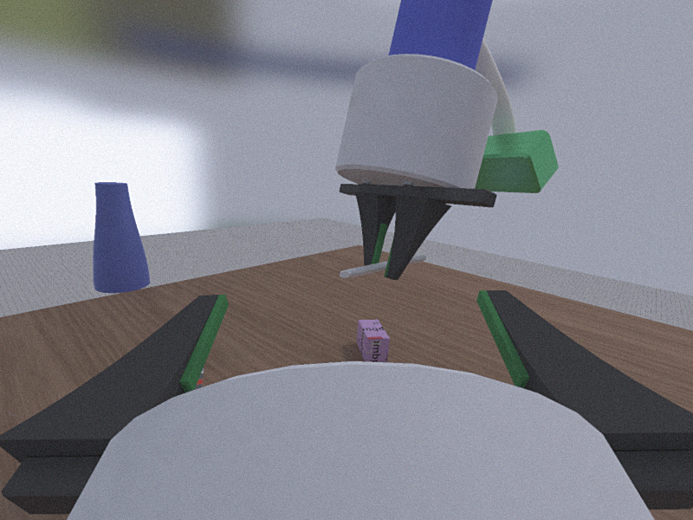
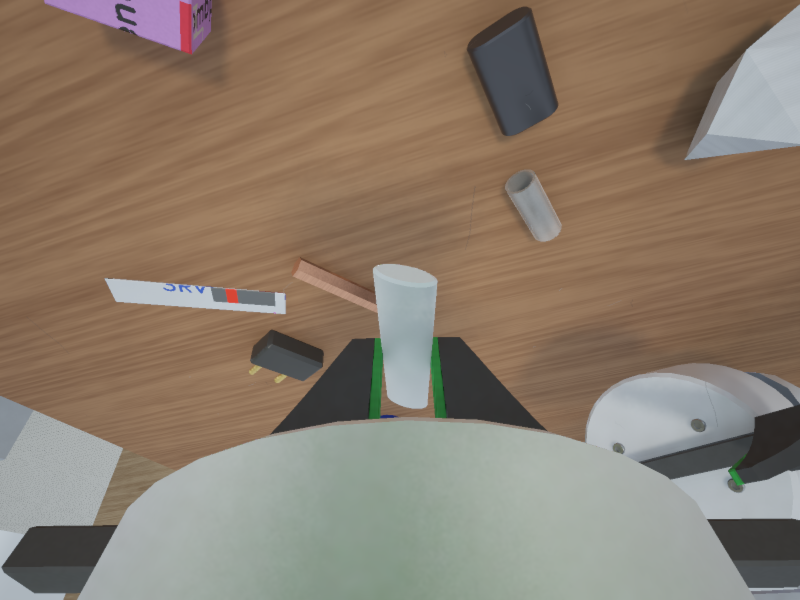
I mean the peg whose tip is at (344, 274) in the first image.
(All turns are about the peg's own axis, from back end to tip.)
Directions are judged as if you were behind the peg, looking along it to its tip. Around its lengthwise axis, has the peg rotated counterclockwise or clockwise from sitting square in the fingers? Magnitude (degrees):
17 degrees clockwise

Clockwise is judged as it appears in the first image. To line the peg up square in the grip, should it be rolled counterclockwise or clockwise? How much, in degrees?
17 degrees clockwise

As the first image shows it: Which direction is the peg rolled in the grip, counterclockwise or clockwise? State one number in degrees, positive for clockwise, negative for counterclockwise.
-17

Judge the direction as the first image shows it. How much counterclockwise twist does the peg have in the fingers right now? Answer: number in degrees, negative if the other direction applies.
17
